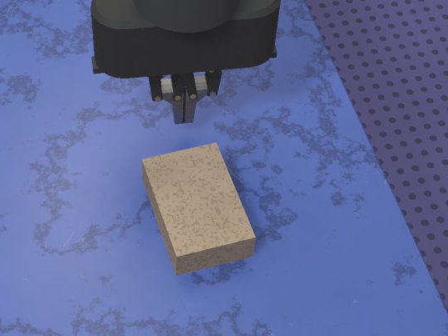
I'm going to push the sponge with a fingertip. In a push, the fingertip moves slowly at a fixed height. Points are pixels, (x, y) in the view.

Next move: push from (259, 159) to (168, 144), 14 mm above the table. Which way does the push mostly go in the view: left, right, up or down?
left

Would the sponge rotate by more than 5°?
Yes.
